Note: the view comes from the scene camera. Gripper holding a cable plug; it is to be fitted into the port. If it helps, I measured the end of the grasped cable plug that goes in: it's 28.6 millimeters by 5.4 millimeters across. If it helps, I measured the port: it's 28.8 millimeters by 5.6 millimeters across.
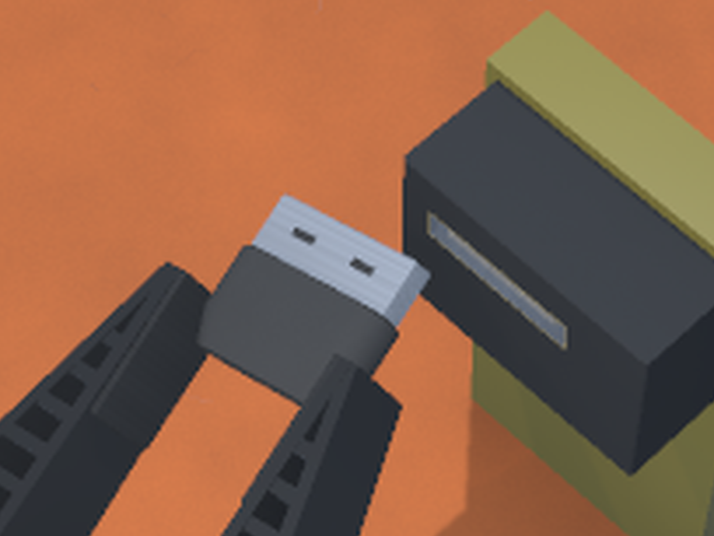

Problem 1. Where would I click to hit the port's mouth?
x=497, y=280
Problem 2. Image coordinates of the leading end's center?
x=356, y=233
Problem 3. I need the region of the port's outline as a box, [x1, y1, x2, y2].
[430, 213, 566, 347]
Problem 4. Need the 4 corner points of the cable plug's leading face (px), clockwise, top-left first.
x=283, y=192, x=417, y=261, x=431, y=275, x=299, y=207
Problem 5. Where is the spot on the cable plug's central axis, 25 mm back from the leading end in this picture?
x=269, y=367
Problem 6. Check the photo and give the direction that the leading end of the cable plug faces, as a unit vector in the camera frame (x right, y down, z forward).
[0.53, -0.84, 0.09]
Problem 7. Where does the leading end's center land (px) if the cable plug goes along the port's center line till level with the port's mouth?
x=391, y=204
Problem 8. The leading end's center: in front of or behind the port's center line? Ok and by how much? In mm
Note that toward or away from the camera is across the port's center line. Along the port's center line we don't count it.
Behind, 13 mm
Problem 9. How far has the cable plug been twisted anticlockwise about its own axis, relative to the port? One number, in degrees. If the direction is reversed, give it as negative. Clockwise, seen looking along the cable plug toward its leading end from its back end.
16
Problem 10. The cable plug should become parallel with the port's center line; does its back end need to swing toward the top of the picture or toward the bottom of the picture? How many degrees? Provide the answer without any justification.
Up, 17°
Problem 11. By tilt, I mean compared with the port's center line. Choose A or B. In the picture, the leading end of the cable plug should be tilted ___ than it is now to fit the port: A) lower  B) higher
A
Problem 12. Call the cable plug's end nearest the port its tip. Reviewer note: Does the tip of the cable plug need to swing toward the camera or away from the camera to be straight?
The tip needs to swing 13° away from the camera.
